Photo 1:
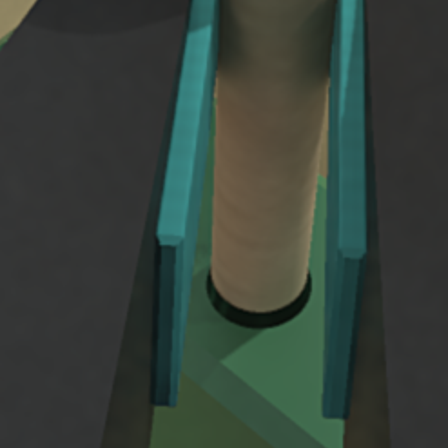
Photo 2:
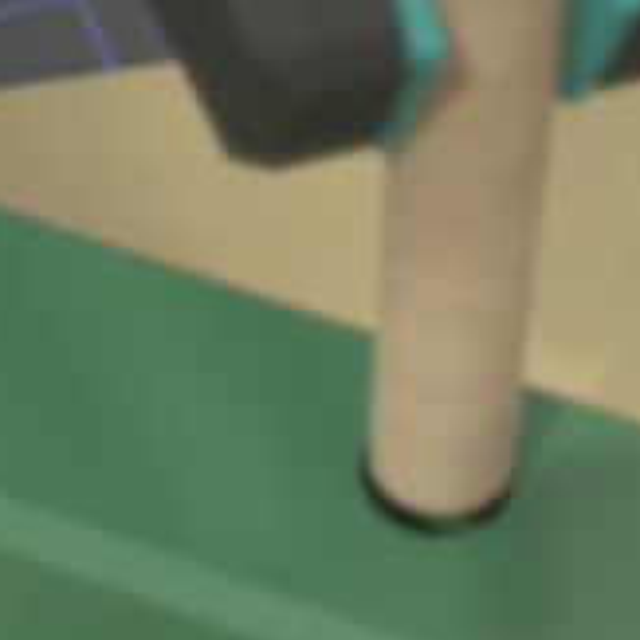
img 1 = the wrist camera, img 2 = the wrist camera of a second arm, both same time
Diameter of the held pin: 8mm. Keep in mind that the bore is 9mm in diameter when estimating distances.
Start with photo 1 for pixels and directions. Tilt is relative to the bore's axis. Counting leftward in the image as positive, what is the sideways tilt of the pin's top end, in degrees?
-2°
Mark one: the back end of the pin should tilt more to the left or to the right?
left
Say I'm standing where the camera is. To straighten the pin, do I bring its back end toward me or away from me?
Away
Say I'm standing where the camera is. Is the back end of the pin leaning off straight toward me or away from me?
Toward
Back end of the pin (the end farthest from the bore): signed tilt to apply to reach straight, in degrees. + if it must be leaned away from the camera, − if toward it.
3°
